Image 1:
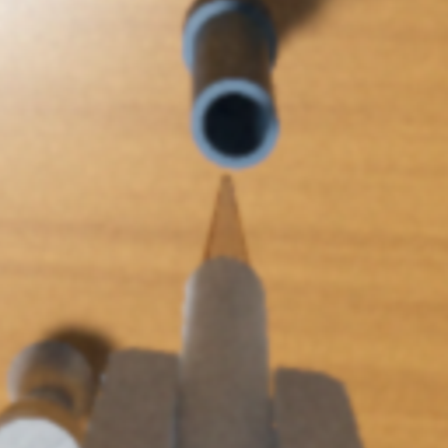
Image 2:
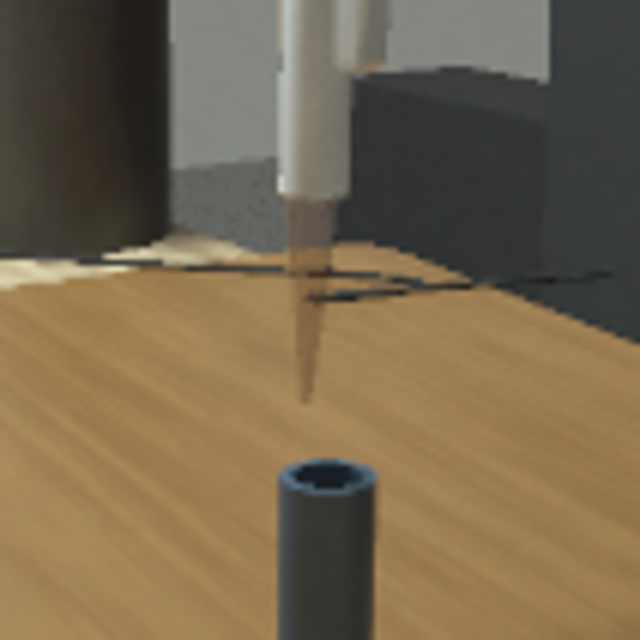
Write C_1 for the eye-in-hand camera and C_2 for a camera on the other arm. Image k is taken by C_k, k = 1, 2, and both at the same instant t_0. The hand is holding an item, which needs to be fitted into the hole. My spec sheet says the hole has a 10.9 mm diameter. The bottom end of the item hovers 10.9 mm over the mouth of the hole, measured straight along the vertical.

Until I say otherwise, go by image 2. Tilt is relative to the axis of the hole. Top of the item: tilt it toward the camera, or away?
Toward

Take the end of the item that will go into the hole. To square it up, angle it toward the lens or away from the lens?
Away from the lens

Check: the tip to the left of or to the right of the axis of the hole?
left

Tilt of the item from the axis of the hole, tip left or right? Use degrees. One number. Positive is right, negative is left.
-2

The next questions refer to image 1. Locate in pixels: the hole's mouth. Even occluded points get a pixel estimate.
(235, 124)

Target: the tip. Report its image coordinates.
(226, 179)

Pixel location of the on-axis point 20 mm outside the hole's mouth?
(239, 192)

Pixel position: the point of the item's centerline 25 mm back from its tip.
(225, 272)

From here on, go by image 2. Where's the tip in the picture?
(305, 403)

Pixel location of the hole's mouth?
(328, 475)

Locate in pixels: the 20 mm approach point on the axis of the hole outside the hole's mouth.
(329, 342)

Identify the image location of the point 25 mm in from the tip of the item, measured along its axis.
(312, 230)

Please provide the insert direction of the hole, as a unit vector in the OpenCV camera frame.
[0.02, 0.96, 0.27]

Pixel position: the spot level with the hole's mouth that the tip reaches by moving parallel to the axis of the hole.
(304, 475)

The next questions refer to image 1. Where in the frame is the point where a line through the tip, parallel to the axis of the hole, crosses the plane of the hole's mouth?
(224, 143)

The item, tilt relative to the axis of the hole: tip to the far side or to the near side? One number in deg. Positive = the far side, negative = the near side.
3

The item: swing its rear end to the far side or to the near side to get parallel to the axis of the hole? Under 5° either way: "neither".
neither
